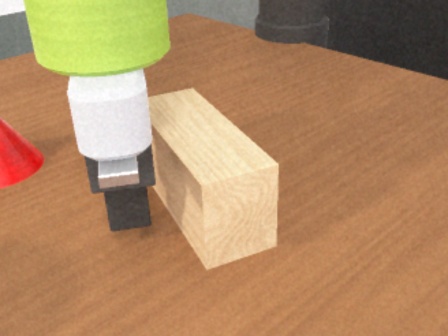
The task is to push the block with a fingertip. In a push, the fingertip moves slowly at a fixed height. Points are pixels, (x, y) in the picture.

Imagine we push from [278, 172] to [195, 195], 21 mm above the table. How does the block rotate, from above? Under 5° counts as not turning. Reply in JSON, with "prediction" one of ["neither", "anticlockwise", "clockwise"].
{"prediction": "clockwise"}
